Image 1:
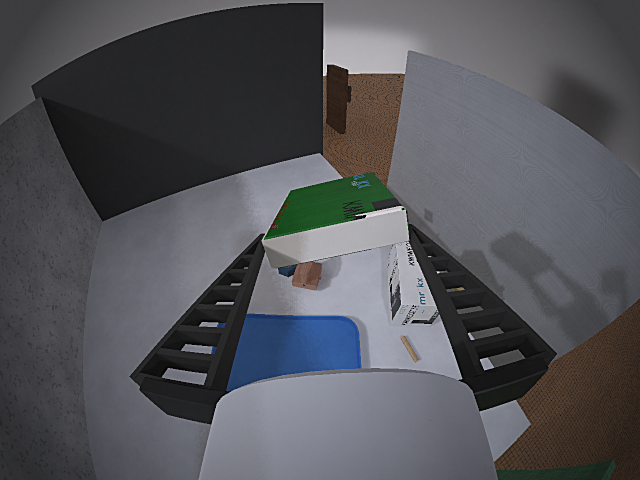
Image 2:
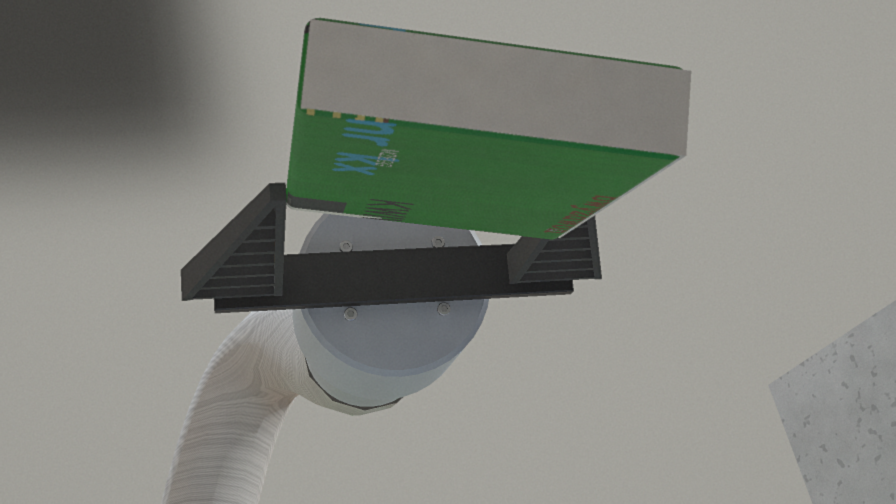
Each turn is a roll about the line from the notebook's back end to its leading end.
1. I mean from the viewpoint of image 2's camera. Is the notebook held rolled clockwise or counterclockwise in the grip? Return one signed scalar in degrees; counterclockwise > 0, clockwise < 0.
-9.1
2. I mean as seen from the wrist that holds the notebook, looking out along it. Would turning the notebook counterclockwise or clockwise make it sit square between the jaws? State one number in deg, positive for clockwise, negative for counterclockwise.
9.1
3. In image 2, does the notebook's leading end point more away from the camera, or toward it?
toward
